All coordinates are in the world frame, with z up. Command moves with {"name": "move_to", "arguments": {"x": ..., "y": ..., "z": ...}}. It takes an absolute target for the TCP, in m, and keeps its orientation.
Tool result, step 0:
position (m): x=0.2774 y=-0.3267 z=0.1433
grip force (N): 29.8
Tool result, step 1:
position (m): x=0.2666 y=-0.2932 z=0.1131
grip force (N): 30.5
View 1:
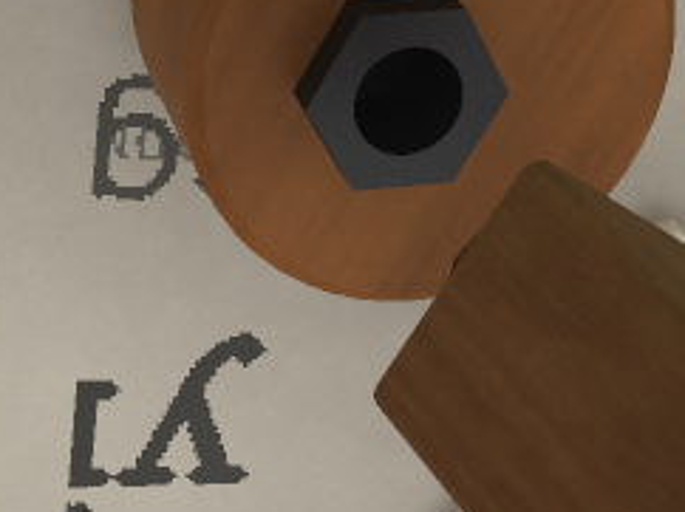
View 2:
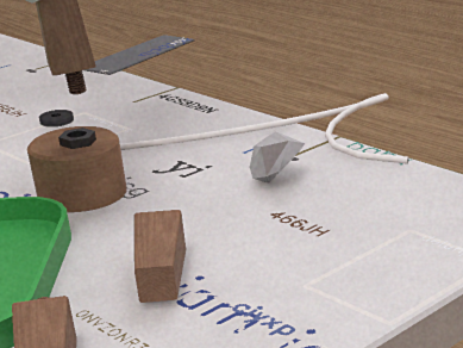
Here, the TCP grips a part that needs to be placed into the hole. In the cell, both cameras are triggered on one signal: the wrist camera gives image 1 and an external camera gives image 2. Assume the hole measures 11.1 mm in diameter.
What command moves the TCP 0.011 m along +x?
{"name": "move_to", "arguments": {"x": 0.2776, "y": -0.2932, "z": 0.1131}}
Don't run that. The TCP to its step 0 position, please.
{"name": "move_to", "arguments": {"x": 0.2774, "y": -0.3267, "z": 0.1433}}
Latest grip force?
30.5 N
